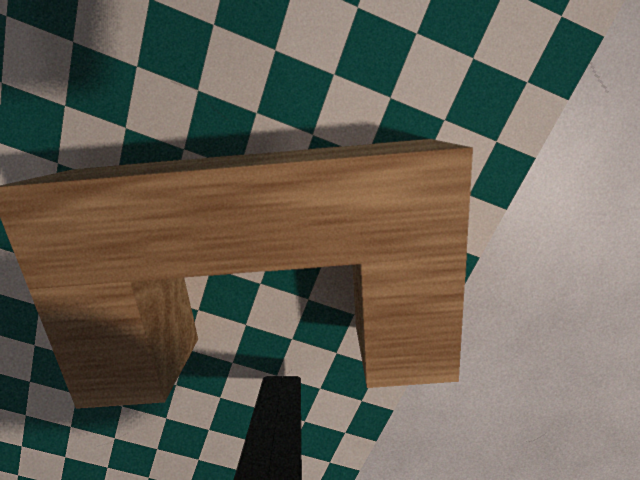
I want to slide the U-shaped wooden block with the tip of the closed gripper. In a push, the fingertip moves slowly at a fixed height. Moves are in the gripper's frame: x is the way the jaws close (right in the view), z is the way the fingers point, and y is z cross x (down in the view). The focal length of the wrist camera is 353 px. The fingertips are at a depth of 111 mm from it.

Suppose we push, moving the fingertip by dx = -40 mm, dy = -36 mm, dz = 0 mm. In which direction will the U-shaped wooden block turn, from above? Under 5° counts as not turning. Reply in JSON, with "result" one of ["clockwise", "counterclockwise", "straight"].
{"result": "clockwise"}

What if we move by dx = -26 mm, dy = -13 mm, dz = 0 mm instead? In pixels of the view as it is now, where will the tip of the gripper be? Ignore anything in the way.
(194, 349)

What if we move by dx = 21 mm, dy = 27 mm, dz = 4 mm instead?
(344, 438)

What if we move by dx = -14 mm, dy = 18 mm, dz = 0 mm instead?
(240, 427)

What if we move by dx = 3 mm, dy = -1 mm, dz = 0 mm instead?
(293, 381)
